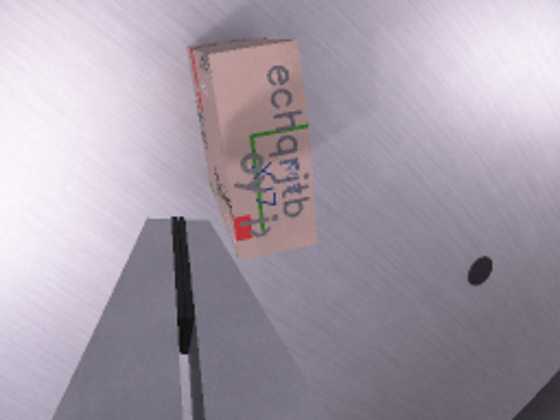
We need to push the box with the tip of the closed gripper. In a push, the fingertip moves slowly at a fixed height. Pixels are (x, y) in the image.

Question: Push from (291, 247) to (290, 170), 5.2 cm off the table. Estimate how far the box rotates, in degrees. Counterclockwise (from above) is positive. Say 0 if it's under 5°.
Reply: 10

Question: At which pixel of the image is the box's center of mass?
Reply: (244, 131)

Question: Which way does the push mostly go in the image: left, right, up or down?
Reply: up
